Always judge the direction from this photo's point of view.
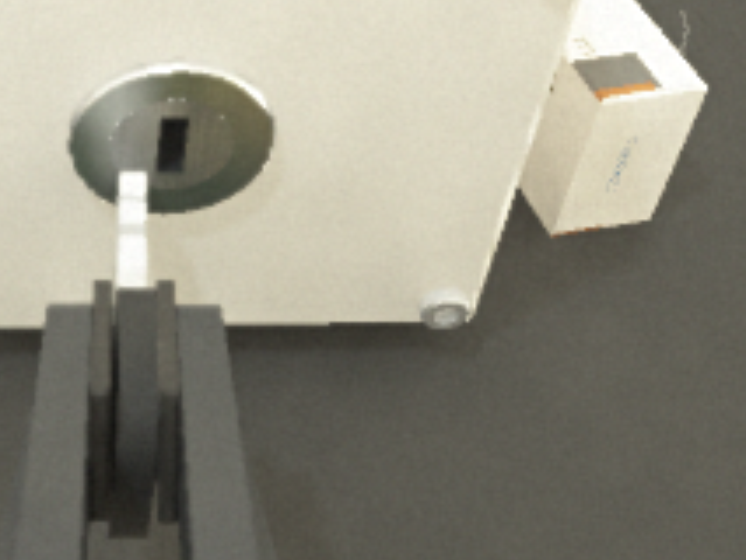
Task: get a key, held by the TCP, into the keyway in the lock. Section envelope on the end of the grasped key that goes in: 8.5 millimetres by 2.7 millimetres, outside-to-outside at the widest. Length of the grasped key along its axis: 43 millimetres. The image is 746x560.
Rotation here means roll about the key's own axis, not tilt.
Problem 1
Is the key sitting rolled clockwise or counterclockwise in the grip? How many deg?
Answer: clockwise, 3°
